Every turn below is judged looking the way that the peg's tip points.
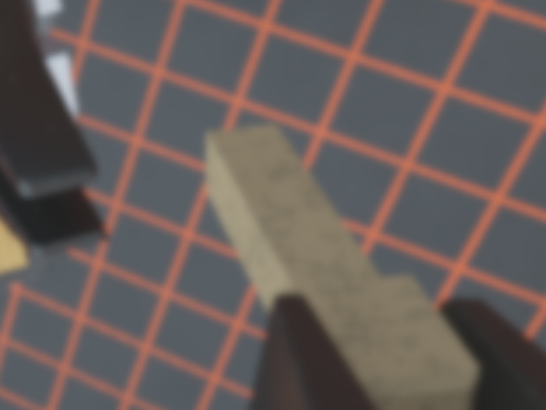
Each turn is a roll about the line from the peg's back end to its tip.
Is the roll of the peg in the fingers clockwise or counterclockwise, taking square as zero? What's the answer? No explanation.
Counterclockwise
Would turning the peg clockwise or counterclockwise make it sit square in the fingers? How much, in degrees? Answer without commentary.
Clockwise, 9.4°
